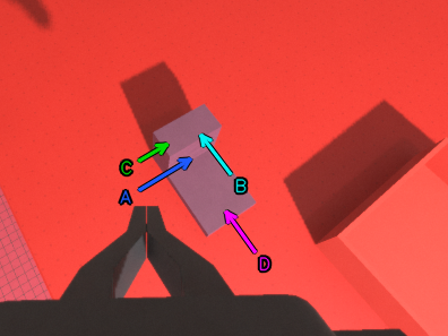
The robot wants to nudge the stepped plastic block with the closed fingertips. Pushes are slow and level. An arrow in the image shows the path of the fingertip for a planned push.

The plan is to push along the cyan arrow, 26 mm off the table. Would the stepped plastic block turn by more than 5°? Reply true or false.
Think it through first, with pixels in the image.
The push goes from (230, 173) to (201, 135).
In the image, it goes mostly up.
The center of mass is at (193, 158).
The push's line passes right of the center of mass.
Pushing up, right of the center of mass, turns it counterclockwise.
Answer: true
